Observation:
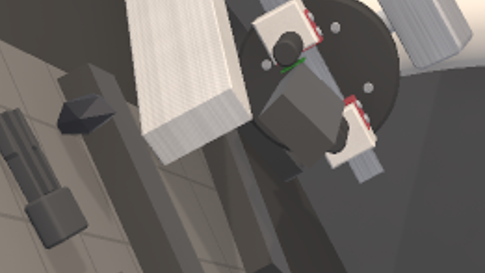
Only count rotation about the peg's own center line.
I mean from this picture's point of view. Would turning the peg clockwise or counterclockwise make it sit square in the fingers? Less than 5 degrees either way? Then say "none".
Clockwise
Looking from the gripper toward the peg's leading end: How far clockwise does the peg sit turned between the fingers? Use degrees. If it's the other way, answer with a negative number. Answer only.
17.1
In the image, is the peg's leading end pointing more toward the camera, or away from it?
Toward
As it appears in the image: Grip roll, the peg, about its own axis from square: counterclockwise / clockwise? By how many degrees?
17.1 degrees counterclockwise
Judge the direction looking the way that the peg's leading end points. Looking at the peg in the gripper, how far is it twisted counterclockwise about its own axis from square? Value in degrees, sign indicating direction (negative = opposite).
-17.1
